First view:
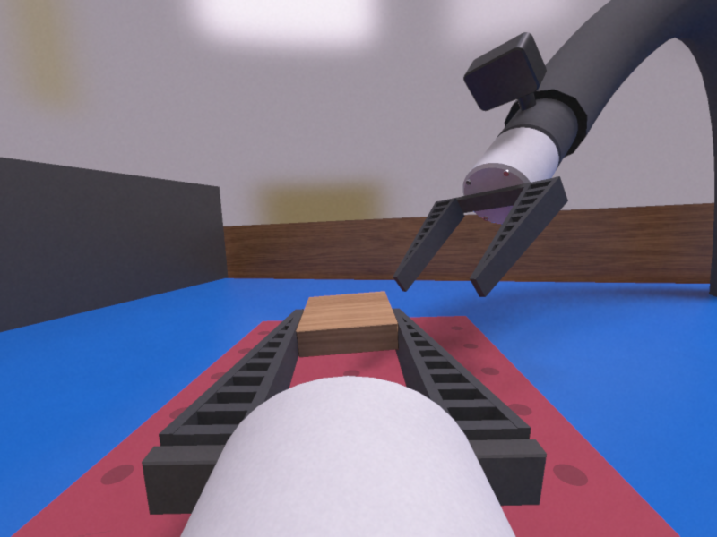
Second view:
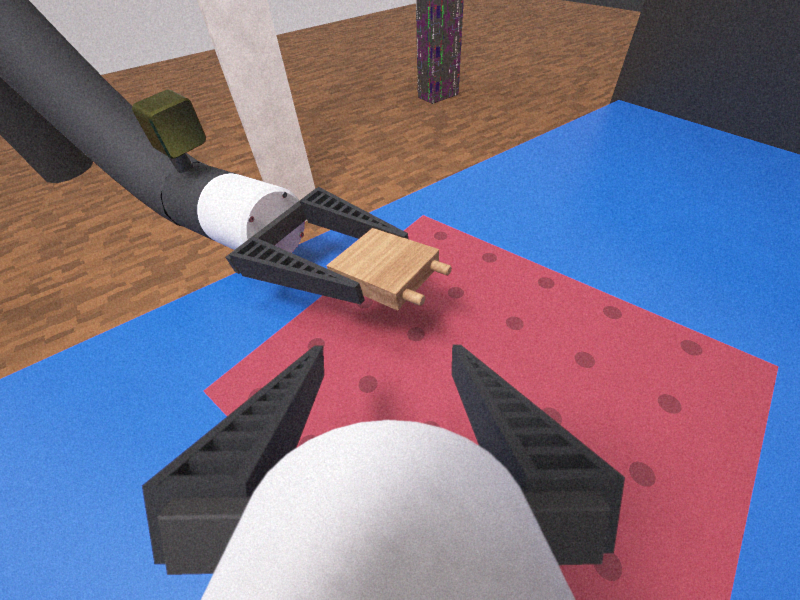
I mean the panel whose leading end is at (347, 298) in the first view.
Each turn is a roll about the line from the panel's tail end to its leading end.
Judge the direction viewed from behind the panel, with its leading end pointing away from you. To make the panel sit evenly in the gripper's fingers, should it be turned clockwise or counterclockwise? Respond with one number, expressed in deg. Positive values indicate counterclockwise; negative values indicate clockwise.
-4.5

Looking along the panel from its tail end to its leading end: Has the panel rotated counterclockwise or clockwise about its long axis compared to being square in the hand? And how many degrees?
Counterclockwise, 4.5 degrees

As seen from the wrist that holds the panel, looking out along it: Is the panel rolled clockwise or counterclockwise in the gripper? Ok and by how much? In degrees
Counterclockwise, 4.5 degrees
